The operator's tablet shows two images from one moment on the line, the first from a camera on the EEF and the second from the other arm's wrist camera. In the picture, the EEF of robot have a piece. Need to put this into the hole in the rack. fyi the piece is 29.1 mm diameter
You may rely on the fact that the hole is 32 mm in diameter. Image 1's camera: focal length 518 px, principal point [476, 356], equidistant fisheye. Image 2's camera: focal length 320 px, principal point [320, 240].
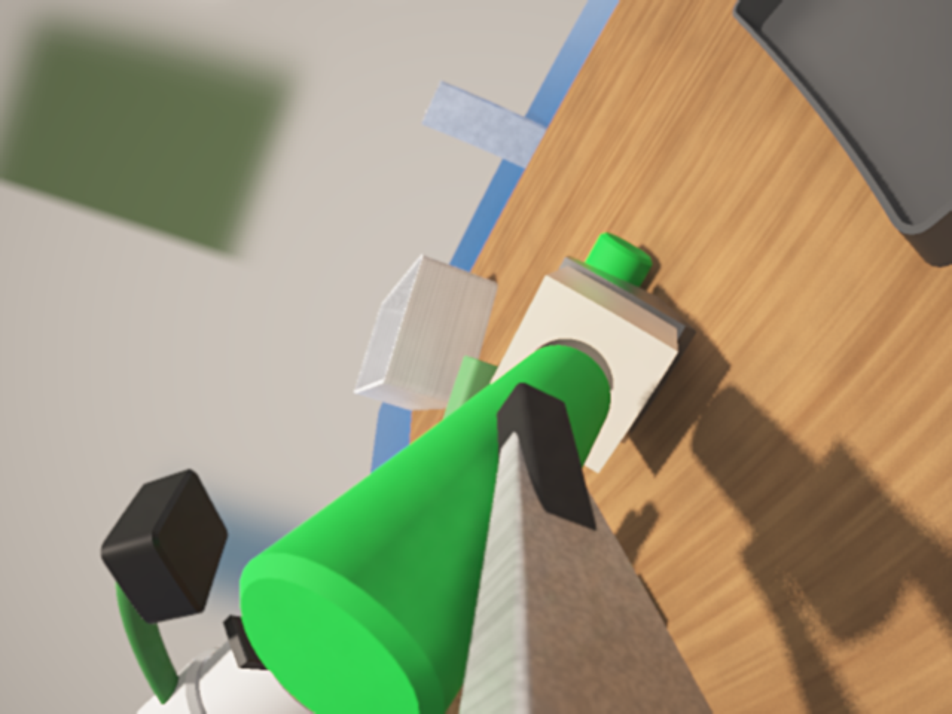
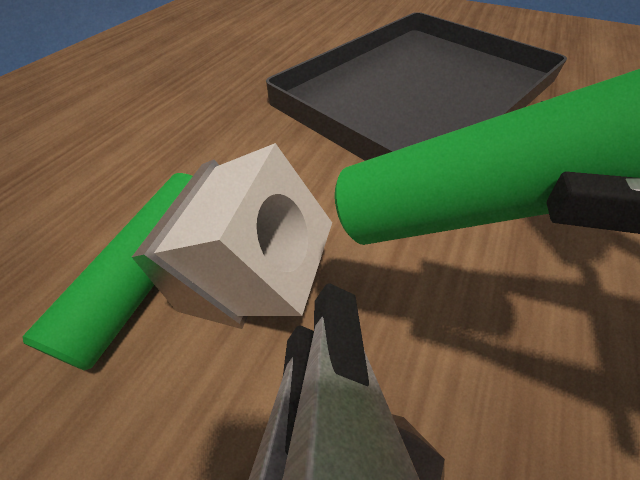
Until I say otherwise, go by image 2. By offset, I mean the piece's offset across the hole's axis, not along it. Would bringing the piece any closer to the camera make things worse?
No
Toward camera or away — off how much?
6.1 mm away from the camera.
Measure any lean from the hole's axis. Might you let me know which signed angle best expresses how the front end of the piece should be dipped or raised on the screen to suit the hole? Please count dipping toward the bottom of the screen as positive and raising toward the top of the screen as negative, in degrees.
-2°
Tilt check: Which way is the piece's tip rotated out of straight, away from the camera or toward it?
The tip is rotated 2° away from the camera.
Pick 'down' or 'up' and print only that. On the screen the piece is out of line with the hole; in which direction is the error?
up
